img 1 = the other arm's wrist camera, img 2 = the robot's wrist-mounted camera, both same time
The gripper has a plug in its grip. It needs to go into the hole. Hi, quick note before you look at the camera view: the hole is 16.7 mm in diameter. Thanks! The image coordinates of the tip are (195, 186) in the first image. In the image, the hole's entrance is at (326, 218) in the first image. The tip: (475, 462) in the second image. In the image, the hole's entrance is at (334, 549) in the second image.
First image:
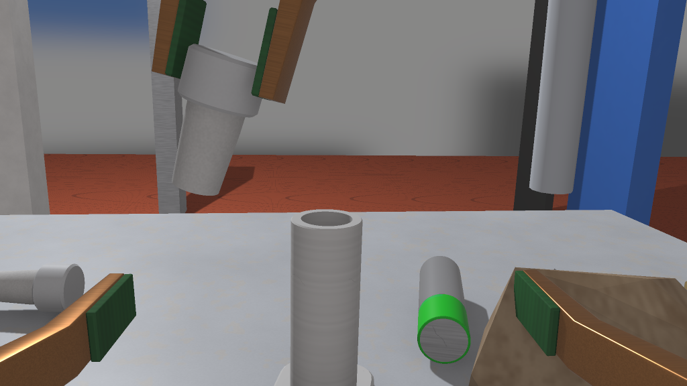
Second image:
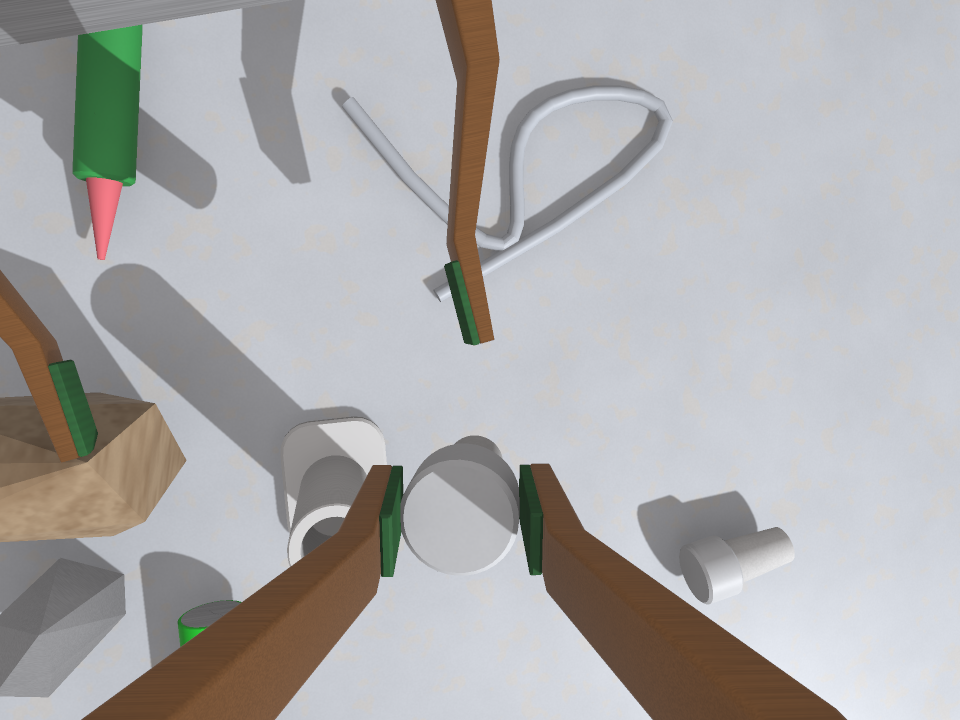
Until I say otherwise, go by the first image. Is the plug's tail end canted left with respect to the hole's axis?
no
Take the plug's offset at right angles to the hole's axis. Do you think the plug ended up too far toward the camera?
Yes
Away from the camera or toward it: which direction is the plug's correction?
Away from the camera.
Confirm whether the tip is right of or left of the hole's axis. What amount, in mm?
left, 39.6 mm
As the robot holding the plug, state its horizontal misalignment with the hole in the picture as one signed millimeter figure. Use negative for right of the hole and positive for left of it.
+39.6 mm
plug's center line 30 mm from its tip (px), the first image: (222, 86)
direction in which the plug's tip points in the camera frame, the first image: [-0.31, 0.93, 0.22]
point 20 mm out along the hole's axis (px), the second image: (334, 578)
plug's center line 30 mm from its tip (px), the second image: (462, 504)
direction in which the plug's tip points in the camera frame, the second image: [0.07, -0.12, 0.99]
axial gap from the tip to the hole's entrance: 13.0 mm
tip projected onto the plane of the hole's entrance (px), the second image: (465, 452)
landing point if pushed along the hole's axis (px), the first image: (197, 229)
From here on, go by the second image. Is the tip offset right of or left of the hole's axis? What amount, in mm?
right, 39.1 mm
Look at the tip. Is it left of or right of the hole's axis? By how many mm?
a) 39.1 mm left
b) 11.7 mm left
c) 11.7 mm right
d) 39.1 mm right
d
